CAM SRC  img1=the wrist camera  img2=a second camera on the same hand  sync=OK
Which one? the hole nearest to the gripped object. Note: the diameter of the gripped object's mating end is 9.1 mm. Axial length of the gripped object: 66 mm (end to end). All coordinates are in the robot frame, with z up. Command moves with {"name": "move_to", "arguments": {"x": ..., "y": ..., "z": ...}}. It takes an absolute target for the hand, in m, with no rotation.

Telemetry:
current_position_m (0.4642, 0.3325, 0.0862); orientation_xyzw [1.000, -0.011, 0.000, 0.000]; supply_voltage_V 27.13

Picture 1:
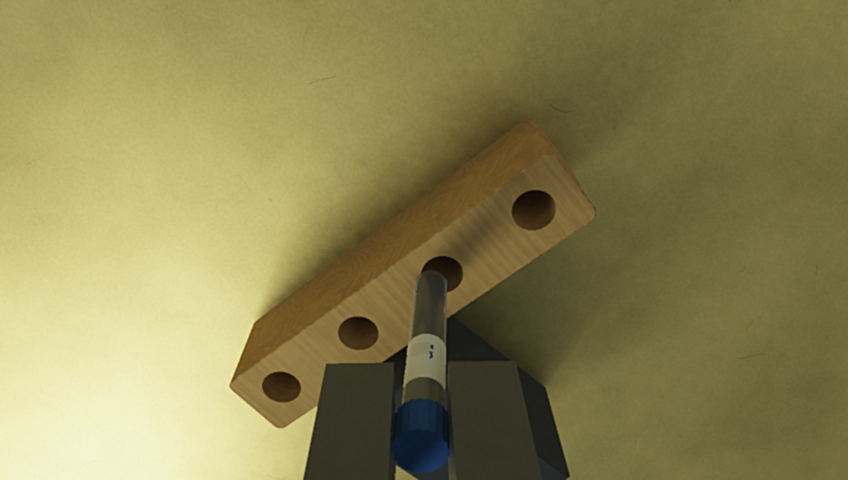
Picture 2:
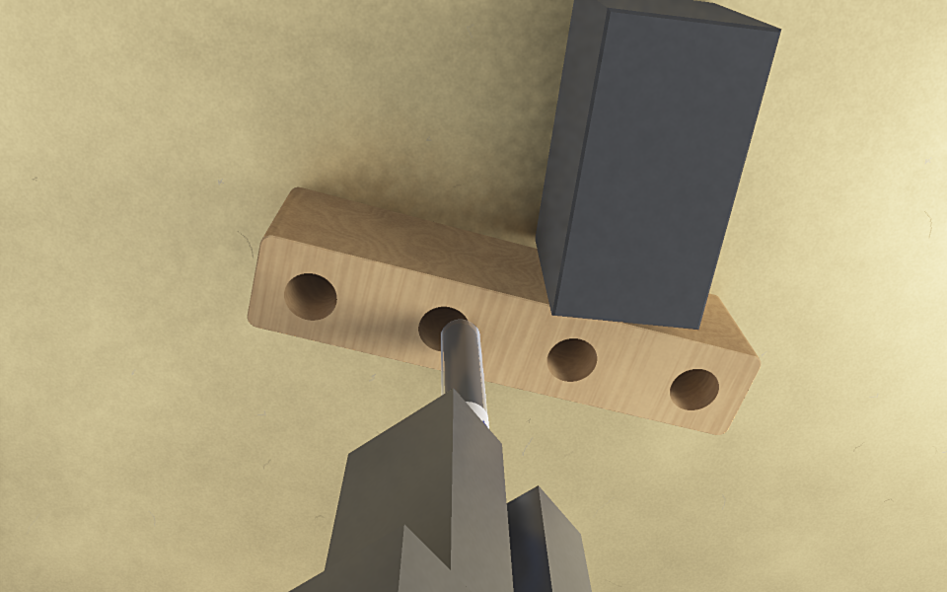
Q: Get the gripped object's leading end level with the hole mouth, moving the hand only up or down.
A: {"name": "move_to", "arguments": {"x": 0.4642, "y": 0.3325, "z": 0.0858}}
